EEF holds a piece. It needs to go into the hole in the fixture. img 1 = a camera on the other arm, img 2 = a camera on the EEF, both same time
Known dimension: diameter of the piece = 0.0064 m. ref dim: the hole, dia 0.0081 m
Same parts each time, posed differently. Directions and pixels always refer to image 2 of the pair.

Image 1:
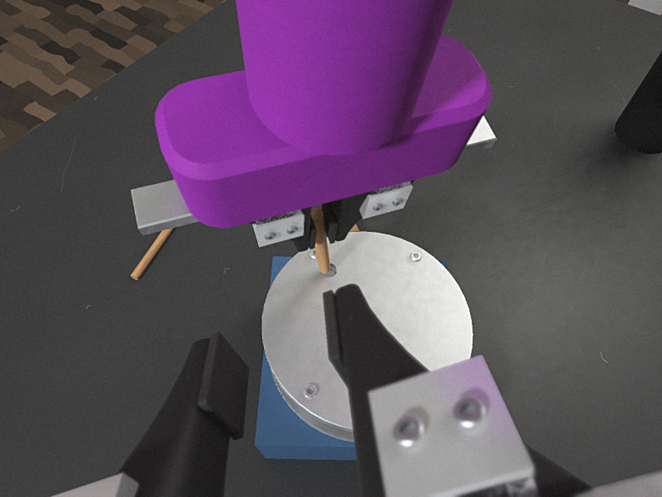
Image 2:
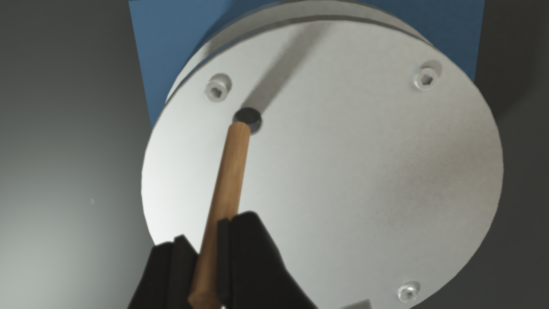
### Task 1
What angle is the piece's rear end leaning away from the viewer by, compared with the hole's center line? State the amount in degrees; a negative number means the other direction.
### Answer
7

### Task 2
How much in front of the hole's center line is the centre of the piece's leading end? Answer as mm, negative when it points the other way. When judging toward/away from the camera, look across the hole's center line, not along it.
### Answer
-1

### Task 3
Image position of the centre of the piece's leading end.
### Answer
(239,131)

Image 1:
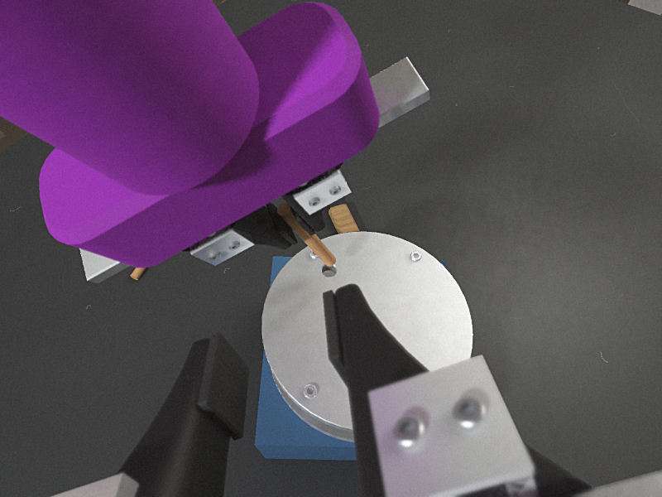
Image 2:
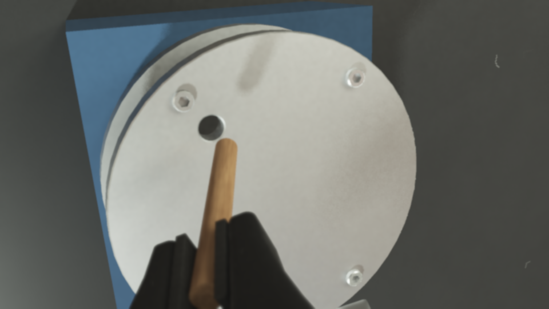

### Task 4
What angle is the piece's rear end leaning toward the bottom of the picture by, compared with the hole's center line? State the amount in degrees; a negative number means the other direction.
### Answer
8

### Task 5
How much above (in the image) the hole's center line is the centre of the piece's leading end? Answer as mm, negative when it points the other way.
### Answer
-2

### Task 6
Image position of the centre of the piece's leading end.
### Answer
(226,148)

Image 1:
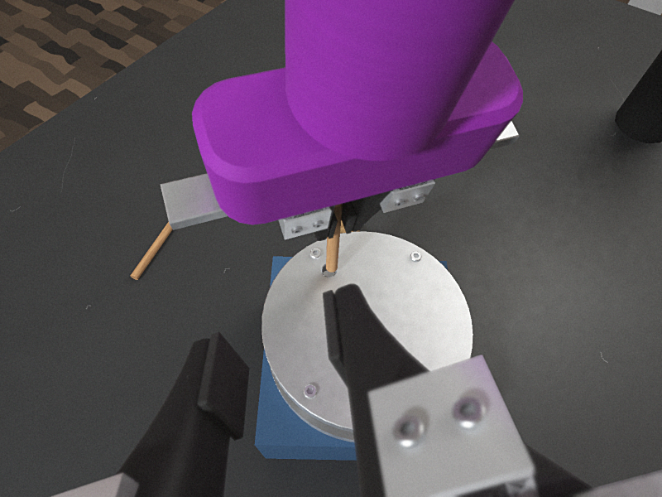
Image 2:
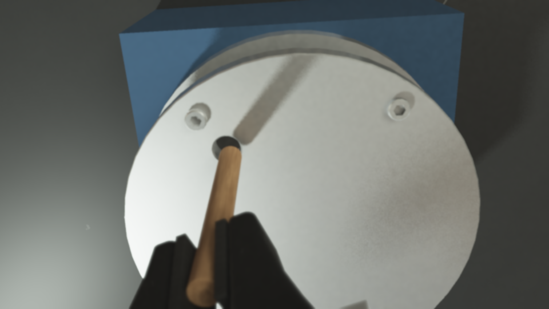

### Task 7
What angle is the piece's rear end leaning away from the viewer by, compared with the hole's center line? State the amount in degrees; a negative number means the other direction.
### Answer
0

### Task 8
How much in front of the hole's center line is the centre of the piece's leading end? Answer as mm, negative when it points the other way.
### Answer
0

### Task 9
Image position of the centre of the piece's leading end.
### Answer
(230,156)

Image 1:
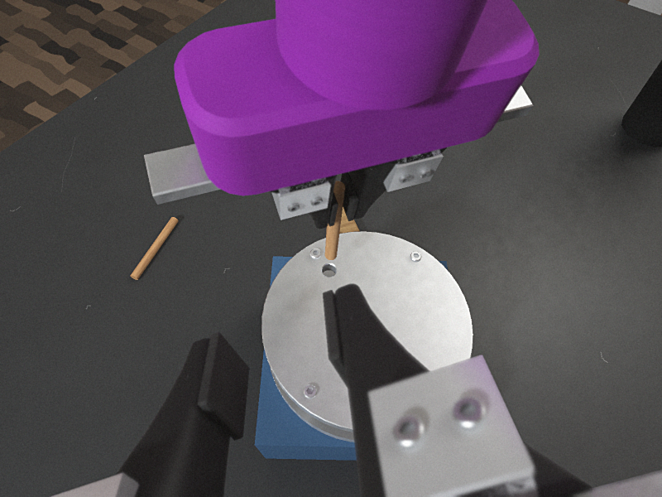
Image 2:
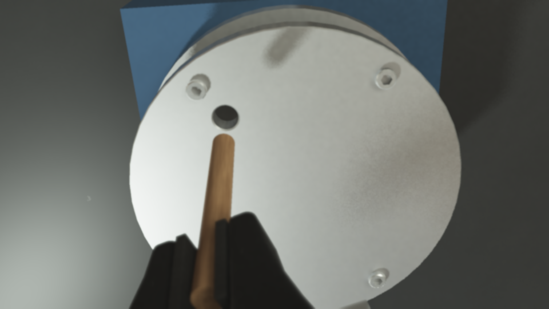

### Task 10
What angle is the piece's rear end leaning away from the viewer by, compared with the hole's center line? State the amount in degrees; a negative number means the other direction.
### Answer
3

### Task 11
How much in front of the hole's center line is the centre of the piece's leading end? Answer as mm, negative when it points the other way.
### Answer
0

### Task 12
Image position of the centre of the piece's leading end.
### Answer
(223,143)
